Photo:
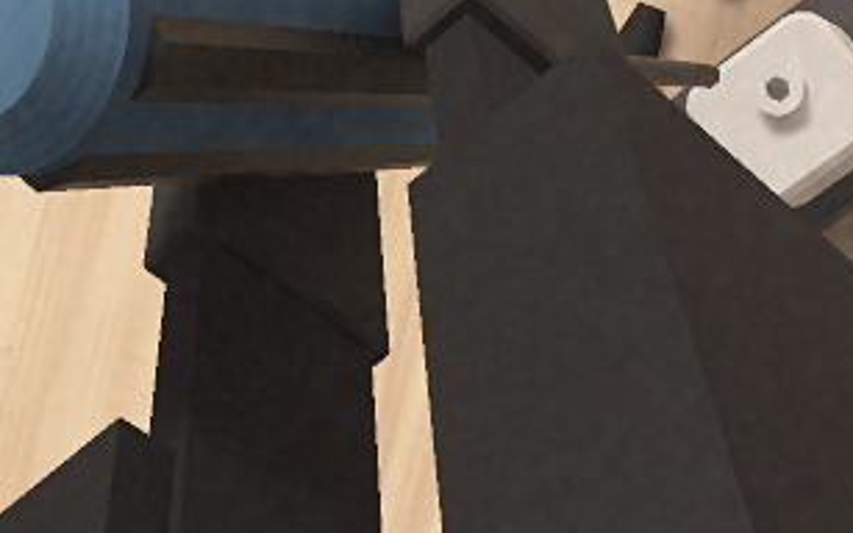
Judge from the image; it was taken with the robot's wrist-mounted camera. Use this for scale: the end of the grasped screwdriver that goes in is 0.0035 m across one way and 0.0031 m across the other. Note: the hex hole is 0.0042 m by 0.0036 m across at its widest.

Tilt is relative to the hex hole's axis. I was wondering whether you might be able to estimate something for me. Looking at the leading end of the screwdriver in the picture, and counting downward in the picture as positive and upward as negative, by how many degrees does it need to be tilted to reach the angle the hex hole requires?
+3°
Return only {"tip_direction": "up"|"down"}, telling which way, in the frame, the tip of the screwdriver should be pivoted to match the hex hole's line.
{"tip_direction": "down"}
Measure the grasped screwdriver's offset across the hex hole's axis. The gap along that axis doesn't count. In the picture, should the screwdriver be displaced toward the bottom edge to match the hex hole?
No
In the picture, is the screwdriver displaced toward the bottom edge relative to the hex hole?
Yes
